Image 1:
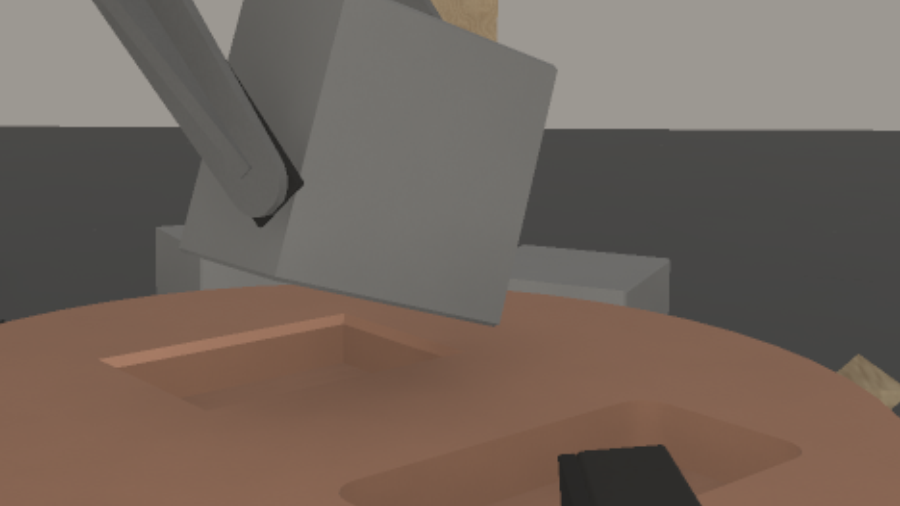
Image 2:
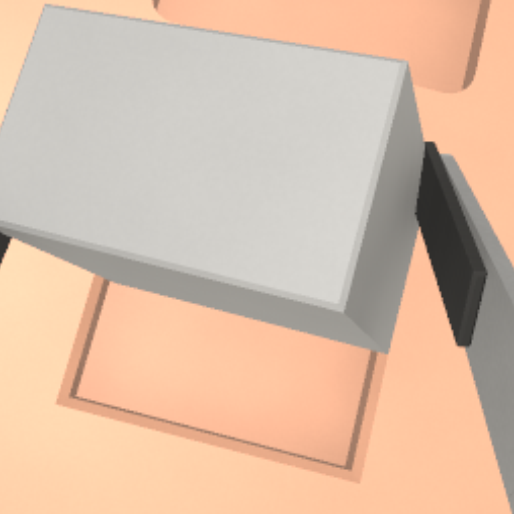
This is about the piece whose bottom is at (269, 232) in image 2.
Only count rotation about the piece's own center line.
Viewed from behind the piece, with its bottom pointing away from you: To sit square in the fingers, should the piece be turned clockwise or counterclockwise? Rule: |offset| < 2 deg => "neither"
Counterclockwise

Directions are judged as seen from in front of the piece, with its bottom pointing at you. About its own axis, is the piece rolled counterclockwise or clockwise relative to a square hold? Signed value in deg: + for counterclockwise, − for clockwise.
+14
